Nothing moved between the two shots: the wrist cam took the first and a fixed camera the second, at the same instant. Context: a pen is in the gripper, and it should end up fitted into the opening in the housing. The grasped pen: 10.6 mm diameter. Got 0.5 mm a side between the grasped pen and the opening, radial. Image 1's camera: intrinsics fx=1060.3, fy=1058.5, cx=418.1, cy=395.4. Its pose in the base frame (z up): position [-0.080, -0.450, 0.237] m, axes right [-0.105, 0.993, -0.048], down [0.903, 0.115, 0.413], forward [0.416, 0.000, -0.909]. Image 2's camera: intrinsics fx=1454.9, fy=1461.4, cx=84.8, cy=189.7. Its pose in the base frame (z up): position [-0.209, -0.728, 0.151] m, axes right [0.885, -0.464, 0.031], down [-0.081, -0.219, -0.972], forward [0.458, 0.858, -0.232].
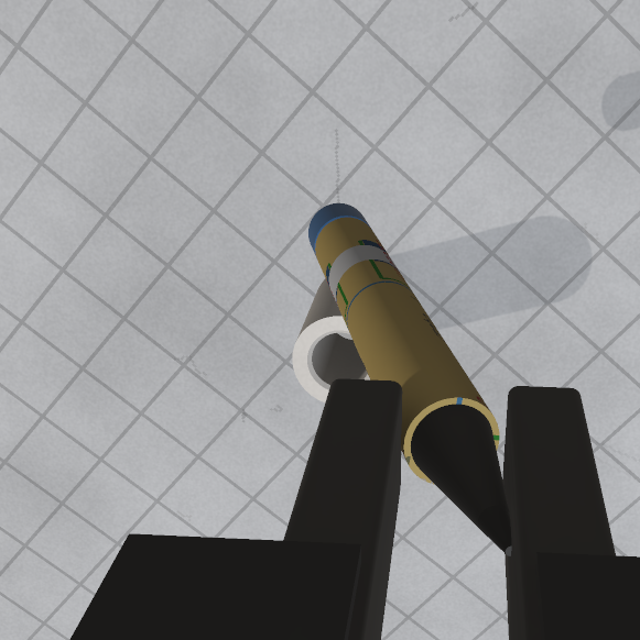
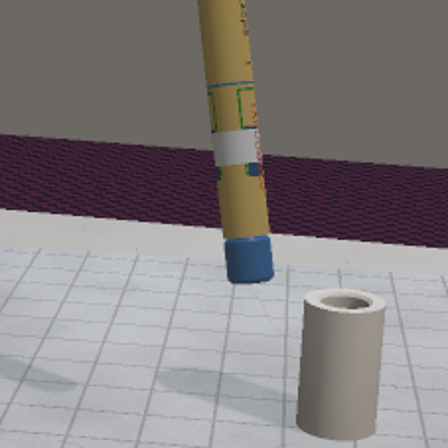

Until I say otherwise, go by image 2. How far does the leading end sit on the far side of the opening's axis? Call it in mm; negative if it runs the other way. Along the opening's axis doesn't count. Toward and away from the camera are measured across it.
-18.6
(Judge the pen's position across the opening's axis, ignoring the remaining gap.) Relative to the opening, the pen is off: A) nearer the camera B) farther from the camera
A
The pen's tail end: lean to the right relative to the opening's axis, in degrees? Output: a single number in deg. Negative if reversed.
-10
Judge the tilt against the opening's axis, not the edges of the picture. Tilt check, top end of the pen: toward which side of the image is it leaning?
Left
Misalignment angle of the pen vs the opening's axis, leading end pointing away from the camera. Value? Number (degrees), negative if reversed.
-11
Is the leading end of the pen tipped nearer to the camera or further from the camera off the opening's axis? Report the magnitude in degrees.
Nearer, 11 degrees
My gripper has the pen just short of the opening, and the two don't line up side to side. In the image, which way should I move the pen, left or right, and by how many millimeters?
Right, 21.7 mm
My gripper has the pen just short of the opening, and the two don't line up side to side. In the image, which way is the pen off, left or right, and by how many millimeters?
Left, 21.7 mm
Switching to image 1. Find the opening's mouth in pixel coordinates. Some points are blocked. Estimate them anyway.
[340, 362]
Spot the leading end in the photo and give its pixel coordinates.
[337, 231]
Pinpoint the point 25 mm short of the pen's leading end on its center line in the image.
[360, 274]
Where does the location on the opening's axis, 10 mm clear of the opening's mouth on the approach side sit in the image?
[334, 382]
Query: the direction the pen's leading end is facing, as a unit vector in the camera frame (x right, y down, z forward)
[-0.21, -0.41, 0.89]
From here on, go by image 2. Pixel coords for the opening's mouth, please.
[345, 300]
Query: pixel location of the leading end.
[251, 282]
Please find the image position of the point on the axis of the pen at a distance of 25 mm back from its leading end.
[239, 171]
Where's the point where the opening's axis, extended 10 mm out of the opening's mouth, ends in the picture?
[348, 259]
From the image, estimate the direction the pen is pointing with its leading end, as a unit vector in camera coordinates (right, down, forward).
[0.11, 0.99, 0.01]
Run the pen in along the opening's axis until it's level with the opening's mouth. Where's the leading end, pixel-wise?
[249, 316]
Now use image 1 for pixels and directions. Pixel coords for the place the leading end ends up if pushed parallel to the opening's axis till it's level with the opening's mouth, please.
[342, 218]
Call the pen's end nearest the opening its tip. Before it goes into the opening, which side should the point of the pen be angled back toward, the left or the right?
It should be angled back toward the right.
